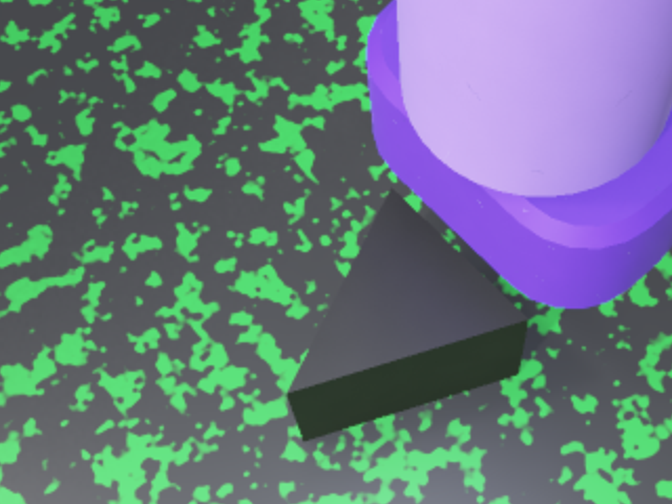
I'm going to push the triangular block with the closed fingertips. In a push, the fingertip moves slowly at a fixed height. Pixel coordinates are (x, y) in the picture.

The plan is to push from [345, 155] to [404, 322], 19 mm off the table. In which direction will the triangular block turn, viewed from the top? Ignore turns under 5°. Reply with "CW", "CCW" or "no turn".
CW
